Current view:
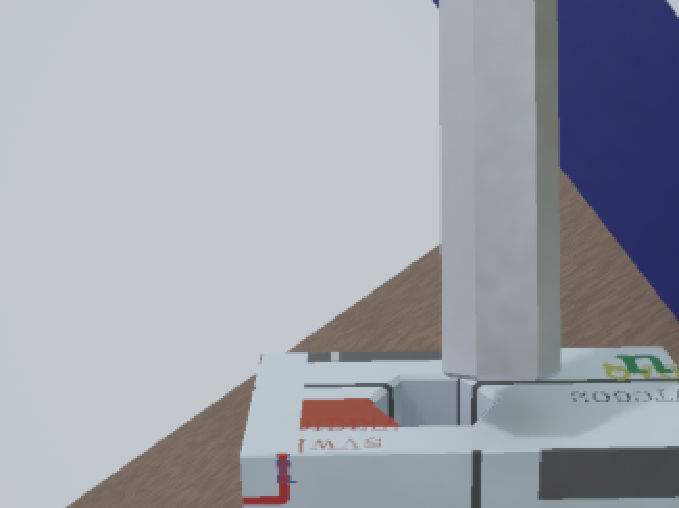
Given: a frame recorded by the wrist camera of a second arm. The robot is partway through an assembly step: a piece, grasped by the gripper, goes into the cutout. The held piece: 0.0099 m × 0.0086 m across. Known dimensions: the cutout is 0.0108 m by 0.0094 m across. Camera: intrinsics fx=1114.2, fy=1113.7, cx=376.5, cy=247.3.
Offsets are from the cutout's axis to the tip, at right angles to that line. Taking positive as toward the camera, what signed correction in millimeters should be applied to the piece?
-3.9 mm

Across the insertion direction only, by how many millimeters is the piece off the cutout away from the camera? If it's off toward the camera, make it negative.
-3.9 mm

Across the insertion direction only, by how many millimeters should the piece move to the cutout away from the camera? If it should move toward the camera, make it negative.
+3.9 mm

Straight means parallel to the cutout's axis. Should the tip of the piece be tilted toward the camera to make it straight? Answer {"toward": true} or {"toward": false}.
{"toward": false}

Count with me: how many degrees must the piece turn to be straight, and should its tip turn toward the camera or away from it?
20 degrees, away from the camera.

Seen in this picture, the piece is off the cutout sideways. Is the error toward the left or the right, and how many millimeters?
Toward the right, 5.7 mm
